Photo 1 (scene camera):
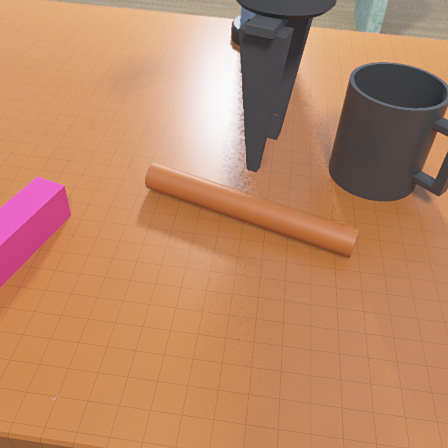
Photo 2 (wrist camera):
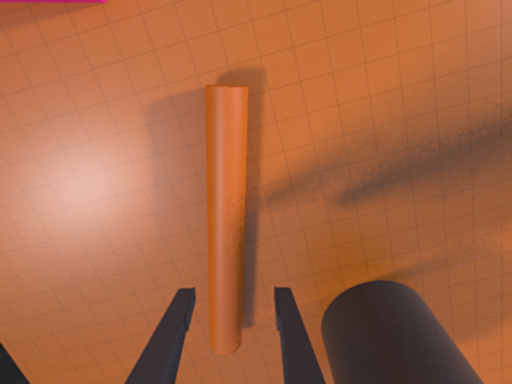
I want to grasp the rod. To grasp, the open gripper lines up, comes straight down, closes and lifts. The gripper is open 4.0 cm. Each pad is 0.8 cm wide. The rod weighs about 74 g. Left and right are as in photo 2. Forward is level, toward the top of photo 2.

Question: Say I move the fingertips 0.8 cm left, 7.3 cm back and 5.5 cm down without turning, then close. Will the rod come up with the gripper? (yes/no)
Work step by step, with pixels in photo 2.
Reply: Open fingertips: [204, 326] and [257, 325]
Their height above the table: 0.9 cm
Way in: clear.
The fingers overlap it by 1.5 cm from their tips.
Width at the pads: 2.3 cm
Once gripped, the pads press on it head-on.
Weight: about 74 g
Center of mass: [225, 233], 8.0 cm horizontally from the middle of where it's gripped
The pads can hold that.
Answer: yes

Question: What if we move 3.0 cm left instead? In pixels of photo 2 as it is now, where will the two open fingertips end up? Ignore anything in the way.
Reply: [136, 293] and [214, 292]

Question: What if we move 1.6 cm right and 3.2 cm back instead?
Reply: [229, 340] and [302, 340]

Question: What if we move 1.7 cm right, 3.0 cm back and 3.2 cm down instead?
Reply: [234, 299] and [297, 299]

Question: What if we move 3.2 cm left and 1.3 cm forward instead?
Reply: [128, 272] and [209, 271]

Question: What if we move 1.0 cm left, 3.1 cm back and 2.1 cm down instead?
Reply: [188, 313] and [255, 312]

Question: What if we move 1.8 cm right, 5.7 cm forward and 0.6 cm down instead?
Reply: [228, 184] and [313, 183]

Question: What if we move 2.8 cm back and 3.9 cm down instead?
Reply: [208, 289] and [269, 289]

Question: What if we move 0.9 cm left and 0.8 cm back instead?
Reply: [180, 306] and [257, 305]
